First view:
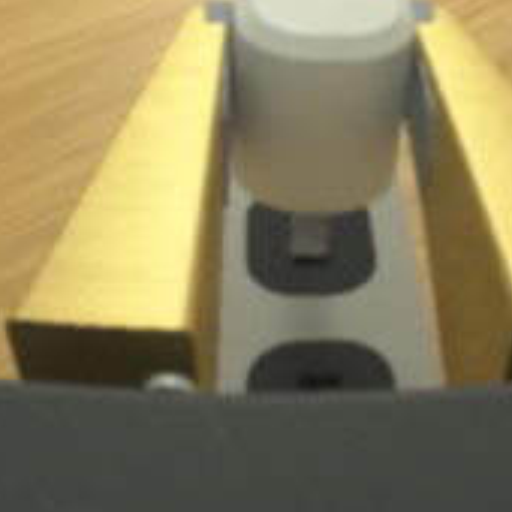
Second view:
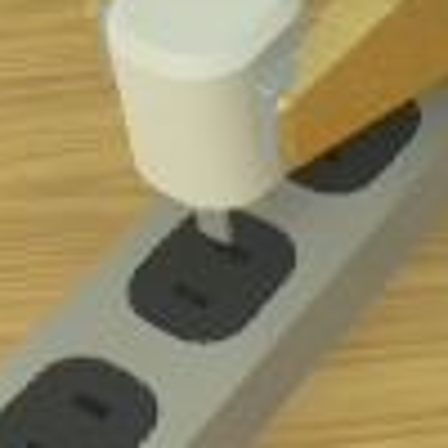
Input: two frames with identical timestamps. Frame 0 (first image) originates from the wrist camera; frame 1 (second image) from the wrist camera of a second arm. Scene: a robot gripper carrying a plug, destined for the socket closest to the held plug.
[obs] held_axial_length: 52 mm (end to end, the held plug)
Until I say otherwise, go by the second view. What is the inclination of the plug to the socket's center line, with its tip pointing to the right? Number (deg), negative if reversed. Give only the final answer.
2
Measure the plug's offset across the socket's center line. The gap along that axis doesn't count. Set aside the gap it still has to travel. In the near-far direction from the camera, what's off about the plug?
It's too far from the camera.
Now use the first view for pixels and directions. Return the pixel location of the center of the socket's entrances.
(309, 238)
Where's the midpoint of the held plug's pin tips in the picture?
(306, 230)
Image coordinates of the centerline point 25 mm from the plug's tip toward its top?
(314, 127)
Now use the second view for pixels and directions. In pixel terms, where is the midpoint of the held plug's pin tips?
(237, 214)
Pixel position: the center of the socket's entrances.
(212, 272)
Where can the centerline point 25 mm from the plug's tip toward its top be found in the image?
(221, 117)
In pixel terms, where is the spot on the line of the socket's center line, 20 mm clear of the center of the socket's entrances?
(202, 201)
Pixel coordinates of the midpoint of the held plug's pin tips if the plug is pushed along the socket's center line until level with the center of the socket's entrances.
(241, 248)
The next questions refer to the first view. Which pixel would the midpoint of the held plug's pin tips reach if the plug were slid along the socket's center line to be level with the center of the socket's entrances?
(305, 265)
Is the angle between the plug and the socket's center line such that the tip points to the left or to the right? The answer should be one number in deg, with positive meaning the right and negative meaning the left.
-2
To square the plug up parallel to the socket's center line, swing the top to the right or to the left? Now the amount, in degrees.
2 deg left
